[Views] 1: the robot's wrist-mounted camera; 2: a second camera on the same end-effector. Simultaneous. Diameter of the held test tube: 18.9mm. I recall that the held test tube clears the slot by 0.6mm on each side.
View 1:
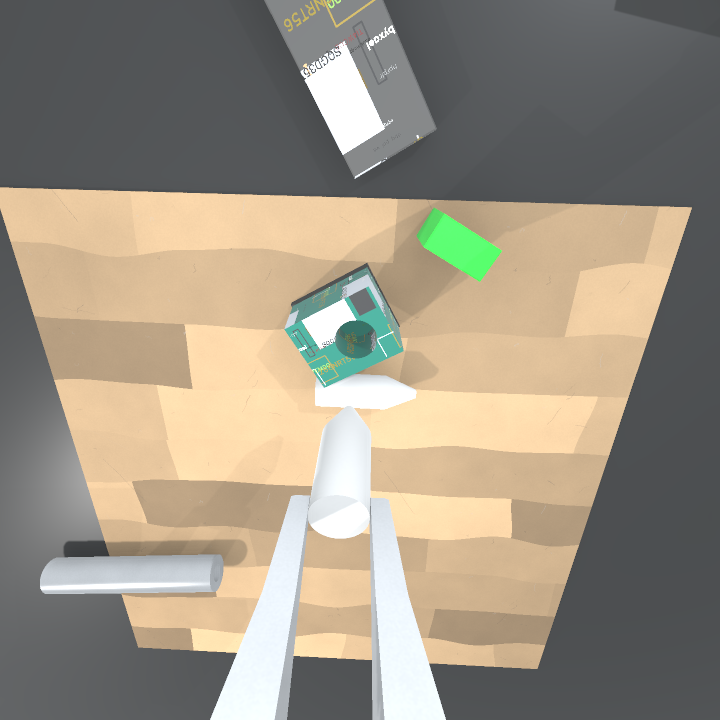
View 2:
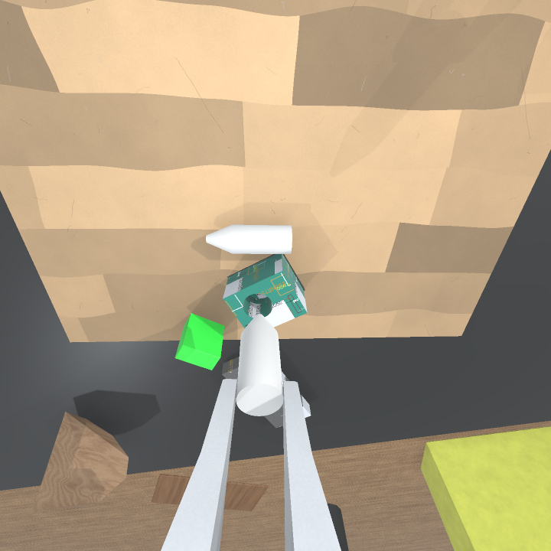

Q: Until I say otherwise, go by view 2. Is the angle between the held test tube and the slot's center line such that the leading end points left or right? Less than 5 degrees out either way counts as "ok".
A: ok

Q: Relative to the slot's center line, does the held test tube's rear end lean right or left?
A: Right

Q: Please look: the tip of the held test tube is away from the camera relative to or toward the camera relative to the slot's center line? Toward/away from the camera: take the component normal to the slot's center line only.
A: Toward

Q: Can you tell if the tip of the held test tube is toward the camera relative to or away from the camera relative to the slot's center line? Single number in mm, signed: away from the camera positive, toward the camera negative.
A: -16.3

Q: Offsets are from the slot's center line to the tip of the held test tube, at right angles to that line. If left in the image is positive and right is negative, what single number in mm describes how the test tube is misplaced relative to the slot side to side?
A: -1.5 mm
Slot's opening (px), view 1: (356, 339)
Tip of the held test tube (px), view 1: (349, 410)
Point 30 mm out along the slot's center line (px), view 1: (355, 372)
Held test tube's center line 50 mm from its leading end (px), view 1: (339, 504)
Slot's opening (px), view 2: (257, 306)
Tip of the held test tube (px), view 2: (259, 317)
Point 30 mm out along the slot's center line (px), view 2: (255, 335)
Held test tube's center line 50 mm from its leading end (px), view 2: (259, 390)
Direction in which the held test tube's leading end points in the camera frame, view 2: [-0.05, -0.48, 0.87]
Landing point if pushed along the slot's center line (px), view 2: (261, 285)
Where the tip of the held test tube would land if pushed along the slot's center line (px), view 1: (350, 369)

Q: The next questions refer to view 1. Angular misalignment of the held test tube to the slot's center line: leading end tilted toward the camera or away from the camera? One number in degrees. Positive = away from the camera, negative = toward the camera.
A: 0
